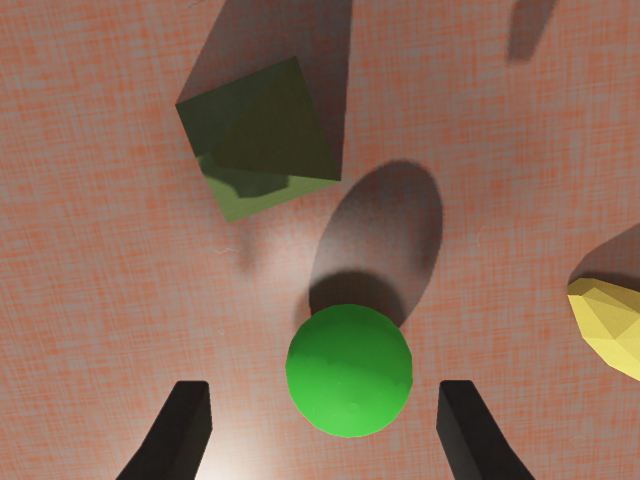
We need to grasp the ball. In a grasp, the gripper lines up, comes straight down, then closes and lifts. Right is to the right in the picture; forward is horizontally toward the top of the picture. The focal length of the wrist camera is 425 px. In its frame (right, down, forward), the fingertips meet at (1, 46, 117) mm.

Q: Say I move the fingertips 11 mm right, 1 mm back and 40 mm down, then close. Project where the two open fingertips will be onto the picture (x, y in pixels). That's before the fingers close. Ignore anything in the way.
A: (268, 338) and (438, 337)

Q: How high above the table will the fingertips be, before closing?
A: 31 mm

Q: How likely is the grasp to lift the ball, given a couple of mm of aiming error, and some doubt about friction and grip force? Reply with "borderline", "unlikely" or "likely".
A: borderline

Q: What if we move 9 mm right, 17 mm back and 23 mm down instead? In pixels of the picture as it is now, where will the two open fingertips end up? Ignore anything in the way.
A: (258, 405) and (441, 404)

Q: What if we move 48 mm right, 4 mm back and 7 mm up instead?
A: (390, 436) and (629, 435)

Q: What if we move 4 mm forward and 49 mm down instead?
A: (242, 315) and (404, 315)

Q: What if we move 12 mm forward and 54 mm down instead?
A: (244, 291) and (403, 290)

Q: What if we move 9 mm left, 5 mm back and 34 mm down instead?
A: (210, 357) and (385, 357)

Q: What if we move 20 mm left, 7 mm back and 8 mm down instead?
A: (151, 408) and (359, 407)
